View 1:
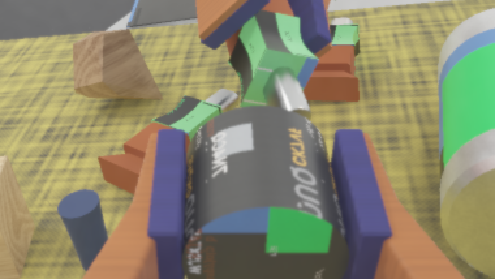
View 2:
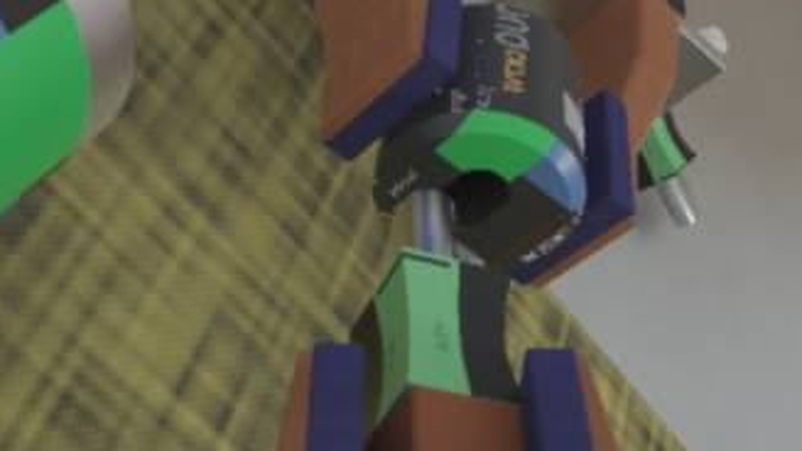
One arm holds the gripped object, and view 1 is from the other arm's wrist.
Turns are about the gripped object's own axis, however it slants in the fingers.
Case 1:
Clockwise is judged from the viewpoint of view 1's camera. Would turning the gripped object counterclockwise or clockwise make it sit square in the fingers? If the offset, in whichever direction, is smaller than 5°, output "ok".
Clockwise

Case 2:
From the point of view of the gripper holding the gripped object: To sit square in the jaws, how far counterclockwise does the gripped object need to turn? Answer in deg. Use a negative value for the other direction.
19
